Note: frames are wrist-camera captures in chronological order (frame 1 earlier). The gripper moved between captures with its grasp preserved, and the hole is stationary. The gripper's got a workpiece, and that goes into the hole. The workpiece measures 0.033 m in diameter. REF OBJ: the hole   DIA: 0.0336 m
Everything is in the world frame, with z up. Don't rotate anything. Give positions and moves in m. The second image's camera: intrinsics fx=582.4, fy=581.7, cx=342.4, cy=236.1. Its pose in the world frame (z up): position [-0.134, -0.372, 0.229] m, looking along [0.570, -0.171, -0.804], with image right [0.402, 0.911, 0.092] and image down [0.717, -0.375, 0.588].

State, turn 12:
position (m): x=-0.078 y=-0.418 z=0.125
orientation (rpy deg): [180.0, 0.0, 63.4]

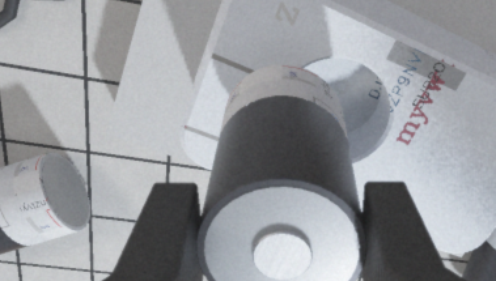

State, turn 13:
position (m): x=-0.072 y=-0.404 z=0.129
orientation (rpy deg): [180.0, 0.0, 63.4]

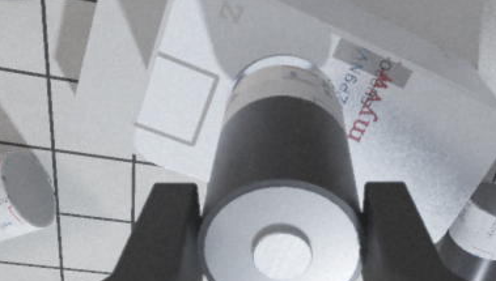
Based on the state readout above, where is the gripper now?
x=-0.072 y=-0.404 z=0.129
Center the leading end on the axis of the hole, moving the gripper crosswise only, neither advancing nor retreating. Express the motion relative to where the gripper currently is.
x=0.003 y=-0.001 z=0.000
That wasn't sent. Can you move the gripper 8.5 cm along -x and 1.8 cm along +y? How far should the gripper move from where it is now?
x=-0.085 y=0.018 z=0.000
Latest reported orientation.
[180.0, 0.0, 63.4]
